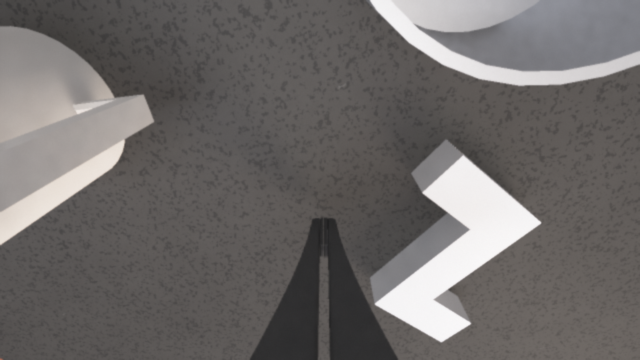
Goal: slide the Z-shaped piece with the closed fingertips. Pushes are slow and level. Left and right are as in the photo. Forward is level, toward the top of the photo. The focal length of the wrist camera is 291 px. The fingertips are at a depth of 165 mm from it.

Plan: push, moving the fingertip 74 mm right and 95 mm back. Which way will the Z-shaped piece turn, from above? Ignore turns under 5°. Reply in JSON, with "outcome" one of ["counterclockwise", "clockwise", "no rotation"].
{"outcome": "counterclockwise"}

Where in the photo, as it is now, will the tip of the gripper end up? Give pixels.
[425, 329]

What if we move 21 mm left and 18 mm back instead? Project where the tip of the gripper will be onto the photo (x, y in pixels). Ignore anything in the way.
[288, 246]
